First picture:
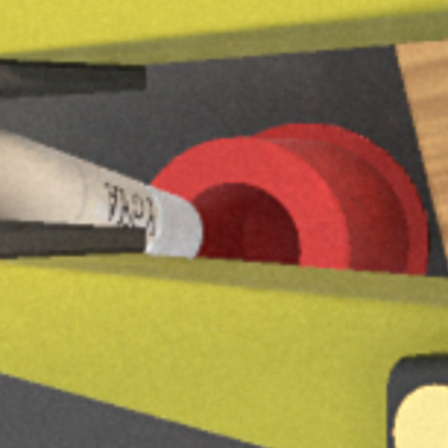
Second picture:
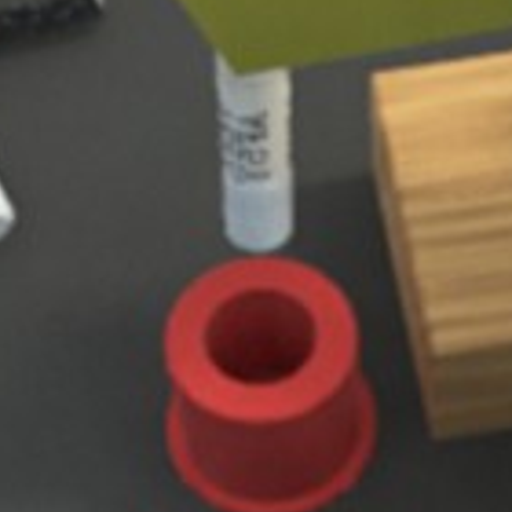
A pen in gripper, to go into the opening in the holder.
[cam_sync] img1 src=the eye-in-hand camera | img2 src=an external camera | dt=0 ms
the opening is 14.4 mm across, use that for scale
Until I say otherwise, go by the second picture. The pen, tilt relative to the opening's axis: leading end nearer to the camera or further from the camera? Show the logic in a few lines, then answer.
Leading end at (259, 232)
20 mm back along its center line: (254, 108)
If it were straight, that would be at (246, 130)
The difference has a component of 22.7 px further from the camera
At about 7.19 px/mm, that's 22.7 / 7.19 = 3.2 mm
Its rear end leans asin(3.2 / 20) = 9° that way, so its leading end points nearer to the camera
=> nearer
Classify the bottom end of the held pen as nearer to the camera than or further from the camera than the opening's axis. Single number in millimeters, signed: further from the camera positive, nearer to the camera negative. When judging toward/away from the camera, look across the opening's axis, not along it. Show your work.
The second picture: leading end at (259, 232), opening at (260, 336)
The first picture: leading end at (167, 234), opening at (234, 248)
Let g be the gap along the axis, d the offset away from the second picture's camera, and s the offset to the right in the second picture
s ≈ 1.4 mm
In the second picture it looks 12.2 mm out along the axis: 0.52 g + 0.85 d = 12.2
In the first picture it looks -2.1 mm across the axis (down is positive): -1.0 d - 0.03 s = -2.1
Solving: g = 20.1 mm, d = 2.1 mm
=> 2.1
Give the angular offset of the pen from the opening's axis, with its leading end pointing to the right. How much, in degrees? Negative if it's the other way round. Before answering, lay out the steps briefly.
Leading end at (259, 232)
20 mm back along its center line: (254, 108)
If it were straight, that would be at (246, 130)
The difference has a component of 10.0 px to the right
At about 9.04 px/mm, that's 10.0 / 9.04 = 1.1 mm
Its rear end leans asin(1.1 / 20) = 3° that way, so its leading end points to the left
=> -3
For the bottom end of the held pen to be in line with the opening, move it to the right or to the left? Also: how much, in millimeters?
1.4 mm left
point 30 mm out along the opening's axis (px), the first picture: (112, 263)
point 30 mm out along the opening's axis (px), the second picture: (242, 199)
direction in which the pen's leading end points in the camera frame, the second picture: [0.03, 0.68, 0.73]
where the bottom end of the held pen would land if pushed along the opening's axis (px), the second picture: (269, 321)
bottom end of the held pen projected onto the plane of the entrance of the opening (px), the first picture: (243, 227)
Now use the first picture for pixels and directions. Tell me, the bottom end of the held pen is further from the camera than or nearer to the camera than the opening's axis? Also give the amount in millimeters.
1.3 mm nearer
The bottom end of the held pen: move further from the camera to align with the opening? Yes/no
yes
